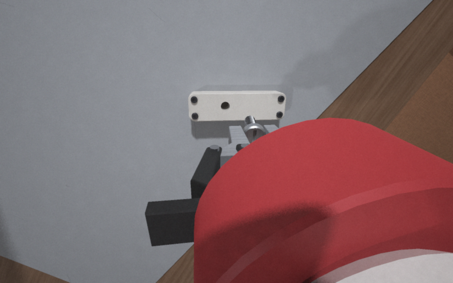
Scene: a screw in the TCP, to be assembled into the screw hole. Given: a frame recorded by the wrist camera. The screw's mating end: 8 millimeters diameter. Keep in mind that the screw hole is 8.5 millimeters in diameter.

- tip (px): x=249, y=120
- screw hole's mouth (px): x=225, y=106
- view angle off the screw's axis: 24°
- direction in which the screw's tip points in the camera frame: [-0.01, -0.49, 0.87]

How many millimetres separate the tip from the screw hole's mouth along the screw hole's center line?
Can't tell exactly from nearly end-on: roughly 37 to 57 mm. A look from the side would settle it.
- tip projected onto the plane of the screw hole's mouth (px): x=240, y=108

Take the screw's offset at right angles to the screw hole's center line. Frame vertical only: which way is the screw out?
Toward the bottom

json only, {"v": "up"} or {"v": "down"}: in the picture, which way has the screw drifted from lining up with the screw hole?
{"v": "down"}

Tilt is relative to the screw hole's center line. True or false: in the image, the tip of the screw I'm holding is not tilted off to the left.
True

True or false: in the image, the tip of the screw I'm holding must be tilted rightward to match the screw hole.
False

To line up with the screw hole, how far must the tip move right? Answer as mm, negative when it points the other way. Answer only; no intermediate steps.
-14.0

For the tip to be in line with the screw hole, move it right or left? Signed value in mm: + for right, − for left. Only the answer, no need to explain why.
-14.0

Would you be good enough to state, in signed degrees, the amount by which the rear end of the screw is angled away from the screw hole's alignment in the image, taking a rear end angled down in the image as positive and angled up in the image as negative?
+9°

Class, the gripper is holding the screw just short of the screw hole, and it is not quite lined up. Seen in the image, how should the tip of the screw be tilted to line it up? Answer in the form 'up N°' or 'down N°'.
down 9°
